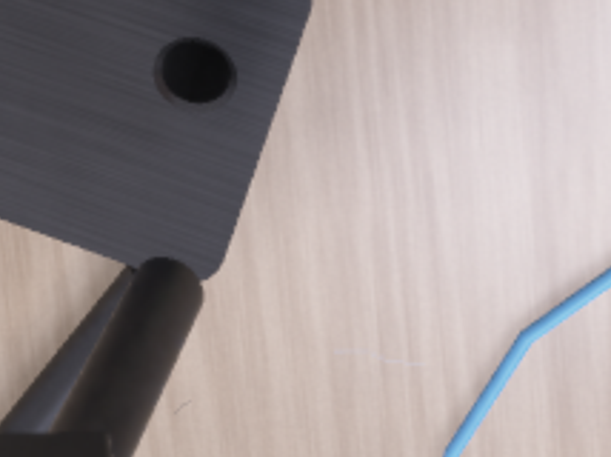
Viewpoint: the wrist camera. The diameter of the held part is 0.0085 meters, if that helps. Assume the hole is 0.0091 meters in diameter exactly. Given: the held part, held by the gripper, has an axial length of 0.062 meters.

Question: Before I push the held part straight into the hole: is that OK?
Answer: Not yet. Tilt the held part's back end 8 deg to the right, pivoting on its tip. Move the held part 4 mm to the left and 14 mm nearer to the camera. Then push it straight in.
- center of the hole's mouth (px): [194, 75]
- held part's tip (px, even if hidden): [170, 284]
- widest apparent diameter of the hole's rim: 71 px
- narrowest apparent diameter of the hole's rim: 62 px
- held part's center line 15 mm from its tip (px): [131, 363]
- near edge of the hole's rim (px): [203, 45]
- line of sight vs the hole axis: 28 deg
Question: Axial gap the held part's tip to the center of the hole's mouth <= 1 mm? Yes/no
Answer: no
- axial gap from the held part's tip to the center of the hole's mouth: 25 mm
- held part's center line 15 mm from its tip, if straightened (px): [149, 367]
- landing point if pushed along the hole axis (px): [199, 173]
